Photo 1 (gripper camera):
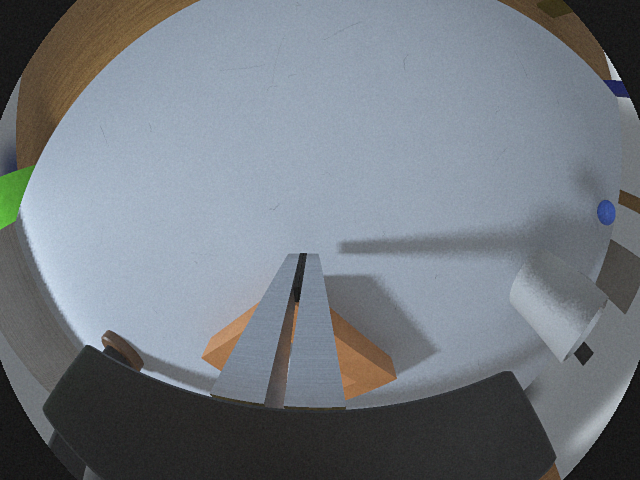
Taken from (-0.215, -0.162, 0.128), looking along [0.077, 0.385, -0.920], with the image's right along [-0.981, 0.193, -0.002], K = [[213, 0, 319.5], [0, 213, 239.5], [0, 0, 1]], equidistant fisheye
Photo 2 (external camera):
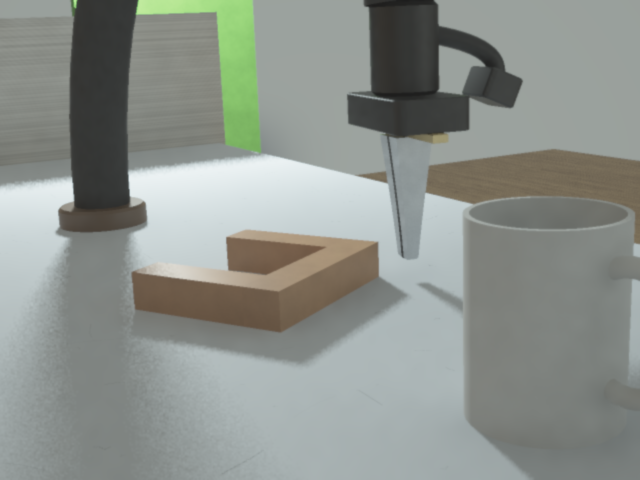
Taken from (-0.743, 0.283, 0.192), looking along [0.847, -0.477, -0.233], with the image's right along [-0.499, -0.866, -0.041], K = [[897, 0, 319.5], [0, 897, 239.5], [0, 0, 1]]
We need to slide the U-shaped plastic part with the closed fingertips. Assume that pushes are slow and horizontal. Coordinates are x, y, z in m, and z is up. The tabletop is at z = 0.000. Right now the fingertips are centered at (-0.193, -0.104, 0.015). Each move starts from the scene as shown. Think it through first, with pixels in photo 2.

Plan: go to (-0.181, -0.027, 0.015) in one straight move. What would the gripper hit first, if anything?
Path of the gripper's tip: (408, 257) to (314, 270)
Height above the table: 0.015 m to 0.015 m
After 0.016 m, a finger hits the U-shaped plastic part at (377, 241).
Answer: The U-shaped plastic part

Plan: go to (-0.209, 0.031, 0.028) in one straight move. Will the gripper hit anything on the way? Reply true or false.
Path of the gripper's tip: (408, 257) to (258, 275)
Height above the table: 0.015 m to 0.028 m
After 0.024 m, a finger hits the U-shaped plastic part at (372, 244).
Answer: true

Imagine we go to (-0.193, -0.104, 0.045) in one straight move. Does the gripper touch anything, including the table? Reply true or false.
Path of the gripper's tip: (408, 257) to (407, 218)
Height above the table: 0.015 m to 0.045 m
Nothing is in the way.
Answer: false

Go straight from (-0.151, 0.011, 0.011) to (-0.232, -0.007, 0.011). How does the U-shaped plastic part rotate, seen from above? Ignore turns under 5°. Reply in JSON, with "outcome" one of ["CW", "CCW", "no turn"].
Center of mass: (274, 275)
Path: (250, 274) to (325, 295)
Looking along the push, its line passes 0.004 m right of the center of mass.
That leaves almost no lever to turn it.
Answer: {"outcome": "no turn"}

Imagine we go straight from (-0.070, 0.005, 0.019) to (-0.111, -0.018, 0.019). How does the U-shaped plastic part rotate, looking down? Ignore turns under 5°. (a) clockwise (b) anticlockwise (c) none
Center of mass: (274, 275)
Path: (213, 243) to (260, 248)
Looking along the push, its line passes 0.048 m left of the center of mass.
Pushing on the left turns it clockwise.
Answer: a

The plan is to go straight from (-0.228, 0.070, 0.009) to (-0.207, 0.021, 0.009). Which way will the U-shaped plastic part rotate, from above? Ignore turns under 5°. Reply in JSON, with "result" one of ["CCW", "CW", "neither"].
Center of mass: (274, 275)
Path: (219, 319) to (272, 297)
Looking along the push, its line passes 0.023 m right of the center of mass.
Pushing on the right turns it counterclockwise.
Answer: {"result": "CCW"}
